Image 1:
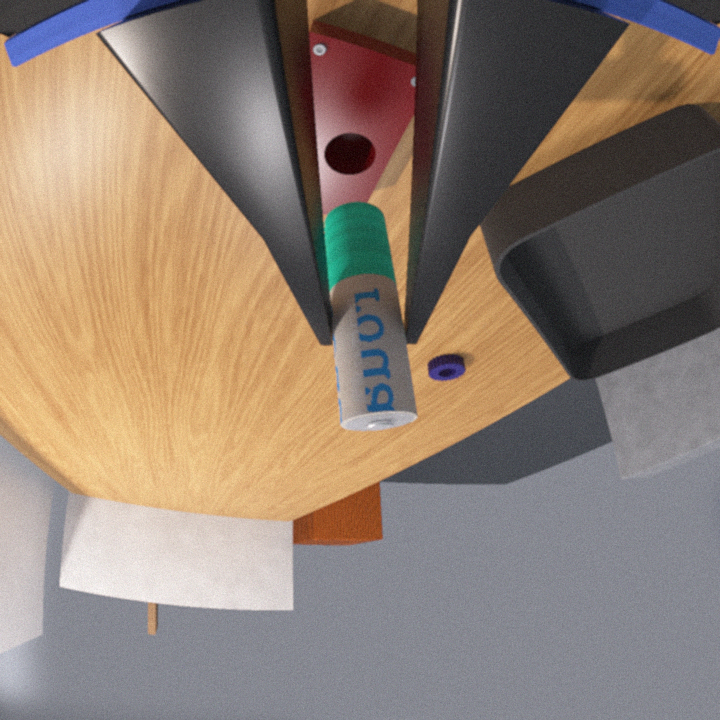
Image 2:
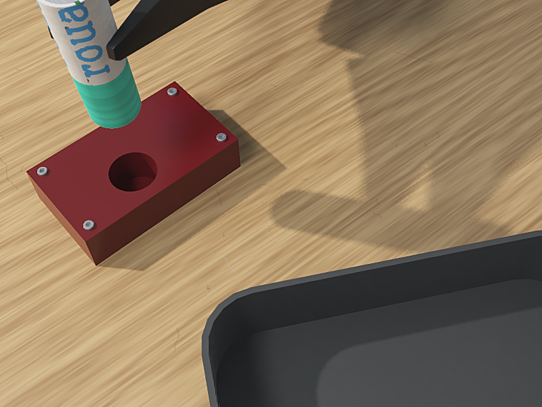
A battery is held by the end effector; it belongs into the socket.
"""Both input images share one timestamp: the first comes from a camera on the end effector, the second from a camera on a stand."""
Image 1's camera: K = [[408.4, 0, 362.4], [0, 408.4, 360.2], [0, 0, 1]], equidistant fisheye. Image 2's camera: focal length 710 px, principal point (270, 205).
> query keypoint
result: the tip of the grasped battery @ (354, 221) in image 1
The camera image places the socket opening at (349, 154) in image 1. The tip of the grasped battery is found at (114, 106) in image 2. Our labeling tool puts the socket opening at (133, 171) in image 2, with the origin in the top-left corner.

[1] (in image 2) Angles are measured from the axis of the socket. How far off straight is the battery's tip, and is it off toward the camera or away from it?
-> 8°, away from the camera

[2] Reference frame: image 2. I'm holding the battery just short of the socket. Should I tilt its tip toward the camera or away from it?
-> Toward the camera.

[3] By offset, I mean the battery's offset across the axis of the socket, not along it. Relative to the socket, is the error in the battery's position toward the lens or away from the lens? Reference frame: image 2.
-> Toward the lens

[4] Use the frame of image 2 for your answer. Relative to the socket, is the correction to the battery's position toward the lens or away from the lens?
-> Away from the lens

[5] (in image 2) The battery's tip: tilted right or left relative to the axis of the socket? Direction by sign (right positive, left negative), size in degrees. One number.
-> 3

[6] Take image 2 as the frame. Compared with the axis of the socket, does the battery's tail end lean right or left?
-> Left

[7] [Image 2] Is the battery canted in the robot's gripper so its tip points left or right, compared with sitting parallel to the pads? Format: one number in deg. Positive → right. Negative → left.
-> -6
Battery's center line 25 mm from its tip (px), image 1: (362, 281)
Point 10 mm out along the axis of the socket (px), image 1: (350, 167)
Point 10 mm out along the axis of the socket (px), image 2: (129, 157)
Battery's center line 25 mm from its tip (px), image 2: (99, 68)
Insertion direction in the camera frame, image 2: [0.01, 0.56, 0.83]
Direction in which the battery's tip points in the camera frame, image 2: [0.02, 0.42, 0.91]
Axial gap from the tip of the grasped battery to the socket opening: 44.1 mm
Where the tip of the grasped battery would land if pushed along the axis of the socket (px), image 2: (134, 172)
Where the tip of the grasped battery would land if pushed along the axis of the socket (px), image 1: (352, 155)

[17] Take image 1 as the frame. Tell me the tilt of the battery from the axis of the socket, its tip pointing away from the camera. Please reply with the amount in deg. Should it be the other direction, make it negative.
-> -8

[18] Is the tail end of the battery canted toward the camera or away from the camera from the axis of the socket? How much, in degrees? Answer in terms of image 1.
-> 8° away
